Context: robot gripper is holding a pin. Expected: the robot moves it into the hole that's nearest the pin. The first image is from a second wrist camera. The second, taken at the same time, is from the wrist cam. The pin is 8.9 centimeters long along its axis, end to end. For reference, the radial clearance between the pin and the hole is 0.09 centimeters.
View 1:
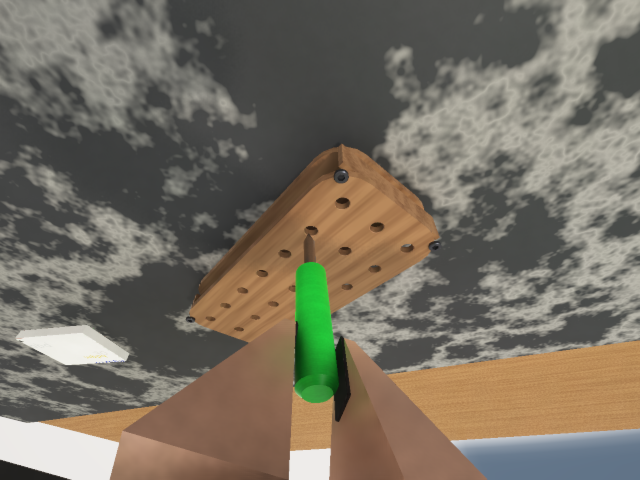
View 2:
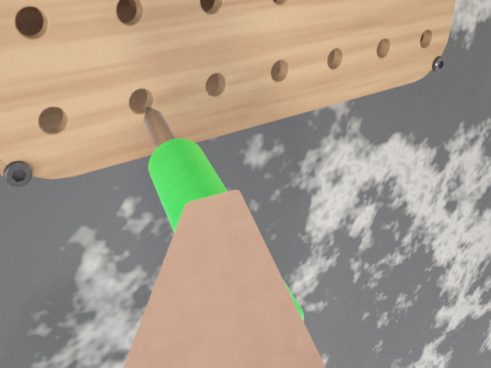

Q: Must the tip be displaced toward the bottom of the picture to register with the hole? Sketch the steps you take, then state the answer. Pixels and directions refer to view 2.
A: Tip at (147, 107), hole at (142, 101)
Gap along the axis ≈ 2.7 mm
Pushed straight in, it lands at (143, 105)
Its miss has a component of 4.0 px toward the bottom of the picture
Scale that way ≈ 3.32 px/mm
Offset = 4.0 / 3.32 = 1.2 mm
Answer: no

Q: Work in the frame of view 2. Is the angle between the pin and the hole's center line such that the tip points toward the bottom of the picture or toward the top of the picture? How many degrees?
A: up, 5 deg

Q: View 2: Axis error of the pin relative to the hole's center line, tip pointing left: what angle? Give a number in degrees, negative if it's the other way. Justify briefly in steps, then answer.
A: Tip at (147, 107)
30 mm back along its center line: (172, 156)
If it were straight, that would be at (198, 141)
The difference has a component of 25.5 px left
At about 3.79 px/mm, that's 25.5 / 3.79 = 6.7 mm
Its rear end leans asin(6.7 / 30) = 13° that way, so its tip points right
Answer: -13
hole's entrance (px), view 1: (311, 231)
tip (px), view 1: (308, 234)
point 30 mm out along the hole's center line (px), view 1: (308, 275)
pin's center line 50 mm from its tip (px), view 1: (312, 299)
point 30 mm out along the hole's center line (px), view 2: (191, 133)
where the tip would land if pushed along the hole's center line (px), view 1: (308, 230)
